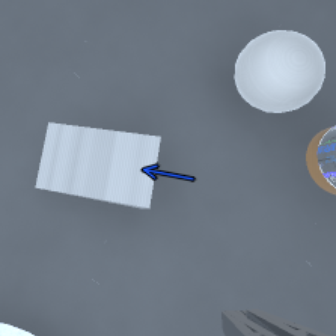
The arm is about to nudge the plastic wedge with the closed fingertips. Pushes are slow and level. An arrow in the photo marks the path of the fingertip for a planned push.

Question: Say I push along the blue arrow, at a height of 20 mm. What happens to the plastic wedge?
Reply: It slides along with almost no turn.

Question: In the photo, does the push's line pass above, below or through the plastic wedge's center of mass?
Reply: Through it

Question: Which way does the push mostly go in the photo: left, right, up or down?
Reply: left
